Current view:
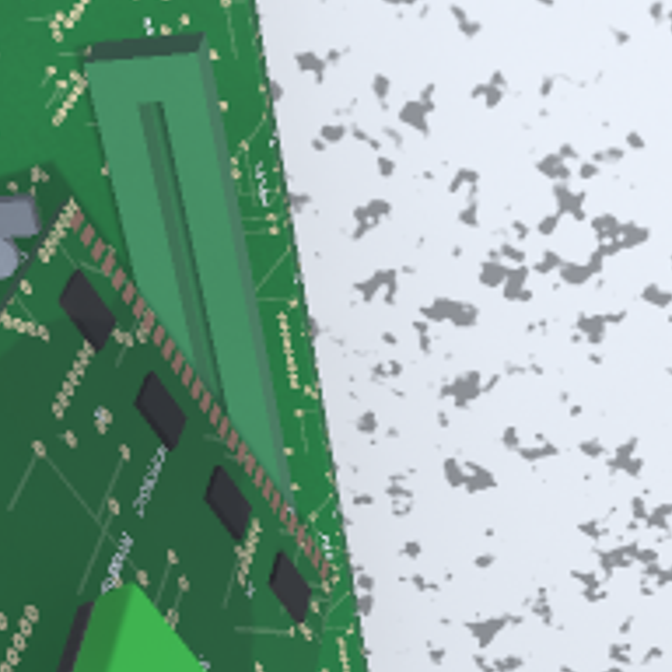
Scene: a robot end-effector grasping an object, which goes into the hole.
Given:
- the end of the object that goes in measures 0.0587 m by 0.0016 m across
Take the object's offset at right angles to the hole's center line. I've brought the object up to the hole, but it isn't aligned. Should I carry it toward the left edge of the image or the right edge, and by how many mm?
The left edge, 3 mm
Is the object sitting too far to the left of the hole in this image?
No
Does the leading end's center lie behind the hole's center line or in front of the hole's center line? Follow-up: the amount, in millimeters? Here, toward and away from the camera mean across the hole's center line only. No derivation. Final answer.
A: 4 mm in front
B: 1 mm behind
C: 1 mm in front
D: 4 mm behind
D
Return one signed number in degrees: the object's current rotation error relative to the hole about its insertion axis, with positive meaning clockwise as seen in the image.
-22
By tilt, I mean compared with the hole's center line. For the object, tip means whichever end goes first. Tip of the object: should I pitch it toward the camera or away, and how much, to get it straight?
Away, 3°
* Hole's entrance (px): (201, 342)
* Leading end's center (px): (209, 403)
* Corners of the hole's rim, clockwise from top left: (137, 103), (162, 101), (255, 540), (234, 541)
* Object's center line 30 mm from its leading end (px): (155, 552)
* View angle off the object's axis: 35 degrees
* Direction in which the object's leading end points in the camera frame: [0.09, -0.66, 0.74]
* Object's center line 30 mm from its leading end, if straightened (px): (170, 544)
